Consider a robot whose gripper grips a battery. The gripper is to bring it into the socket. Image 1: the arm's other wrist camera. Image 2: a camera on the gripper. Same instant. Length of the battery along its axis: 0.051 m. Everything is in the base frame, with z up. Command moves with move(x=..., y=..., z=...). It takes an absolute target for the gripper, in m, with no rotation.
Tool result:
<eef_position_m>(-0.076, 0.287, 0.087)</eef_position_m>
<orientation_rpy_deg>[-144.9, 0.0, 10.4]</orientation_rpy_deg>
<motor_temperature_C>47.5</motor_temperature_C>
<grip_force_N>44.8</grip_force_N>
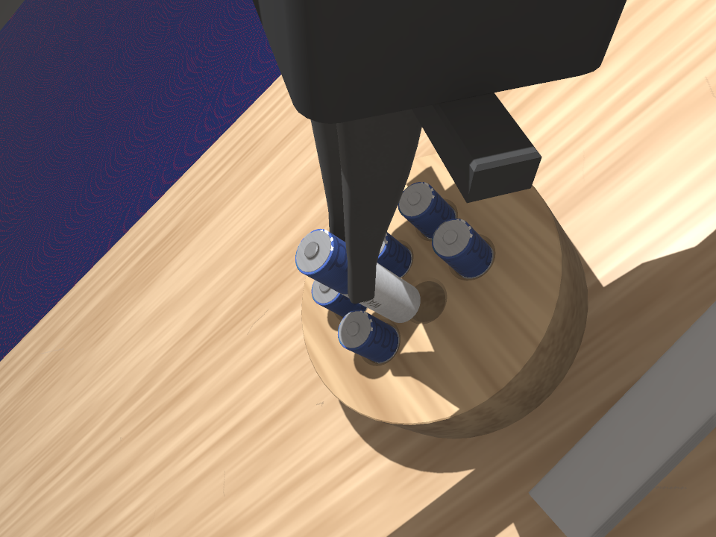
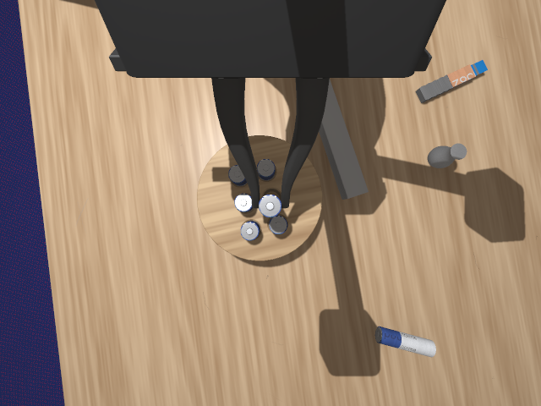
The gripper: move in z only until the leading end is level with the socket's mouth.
move(x=-0.076, y=0.287, z=0.082)
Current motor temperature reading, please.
47.5 C
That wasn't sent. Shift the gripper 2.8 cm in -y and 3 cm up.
move(x=-0.076, y=0.259, z=0.117)
